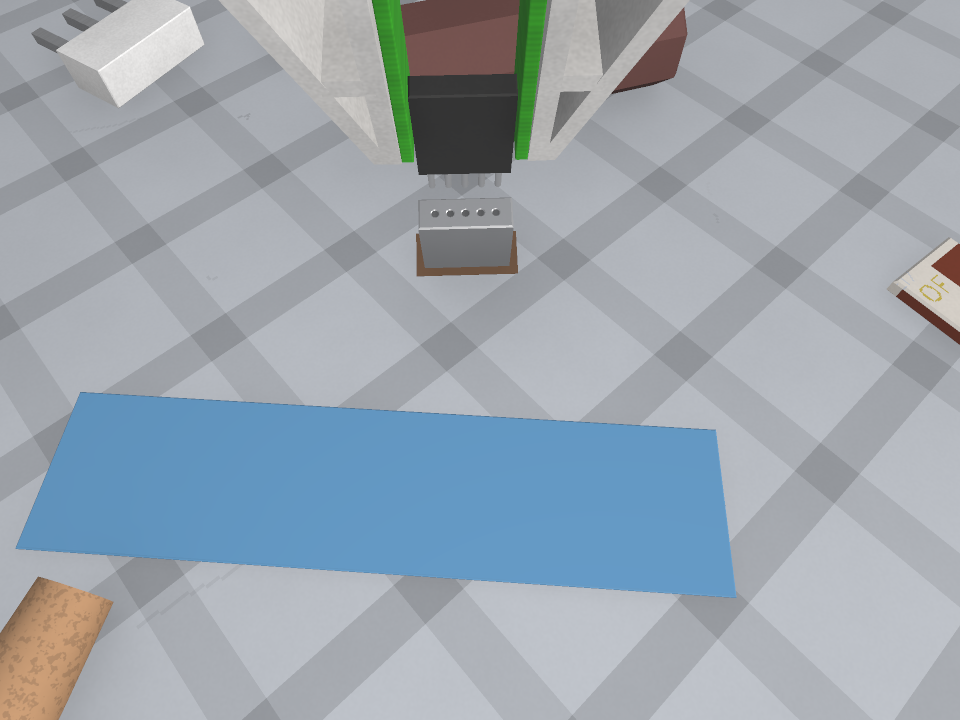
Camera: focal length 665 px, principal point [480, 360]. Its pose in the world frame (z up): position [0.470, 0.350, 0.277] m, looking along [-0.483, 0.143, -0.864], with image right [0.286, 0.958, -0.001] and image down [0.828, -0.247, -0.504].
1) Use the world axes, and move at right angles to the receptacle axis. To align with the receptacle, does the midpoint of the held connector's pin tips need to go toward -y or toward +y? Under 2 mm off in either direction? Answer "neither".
neither
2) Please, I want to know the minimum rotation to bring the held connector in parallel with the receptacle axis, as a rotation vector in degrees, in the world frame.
[0, 0, 0]
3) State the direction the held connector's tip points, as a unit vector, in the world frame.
[-0.23, 0.06, -0.97]
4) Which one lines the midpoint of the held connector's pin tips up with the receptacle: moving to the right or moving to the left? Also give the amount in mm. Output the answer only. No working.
0.0 mm
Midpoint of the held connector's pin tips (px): [465, 184]
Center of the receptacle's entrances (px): [465, 212]
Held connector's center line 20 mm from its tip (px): [463, 126]
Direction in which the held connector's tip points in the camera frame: [-0.01, 0.29, 0.96]
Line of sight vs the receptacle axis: 29°
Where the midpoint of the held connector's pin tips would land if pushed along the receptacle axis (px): [465, 212]
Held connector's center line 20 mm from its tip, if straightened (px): [463, 125]
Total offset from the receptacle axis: 0.0 mm
